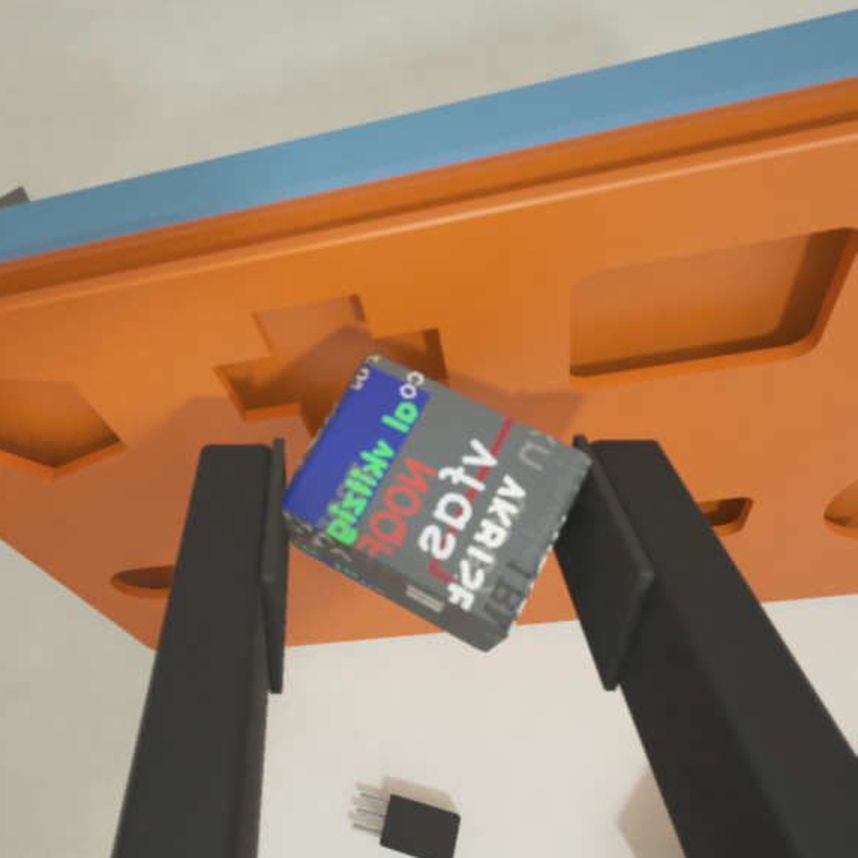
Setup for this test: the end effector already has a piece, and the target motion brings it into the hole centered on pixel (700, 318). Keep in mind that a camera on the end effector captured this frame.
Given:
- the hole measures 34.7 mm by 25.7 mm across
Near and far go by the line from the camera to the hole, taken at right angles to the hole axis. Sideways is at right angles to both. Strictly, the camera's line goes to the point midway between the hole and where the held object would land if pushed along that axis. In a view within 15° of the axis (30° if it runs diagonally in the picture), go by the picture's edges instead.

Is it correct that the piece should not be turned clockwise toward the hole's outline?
Yes
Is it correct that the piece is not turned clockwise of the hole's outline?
No
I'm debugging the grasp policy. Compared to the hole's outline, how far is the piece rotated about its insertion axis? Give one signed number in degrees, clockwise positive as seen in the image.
13.9°
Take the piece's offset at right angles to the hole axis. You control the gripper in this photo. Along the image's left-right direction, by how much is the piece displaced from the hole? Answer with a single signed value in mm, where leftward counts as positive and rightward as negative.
+33.9 mm
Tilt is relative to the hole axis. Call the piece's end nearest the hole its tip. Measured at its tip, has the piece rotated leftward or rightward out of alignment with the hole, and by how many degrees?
Rightward, 33.6°
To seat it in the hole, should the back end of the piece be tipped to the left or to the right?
right
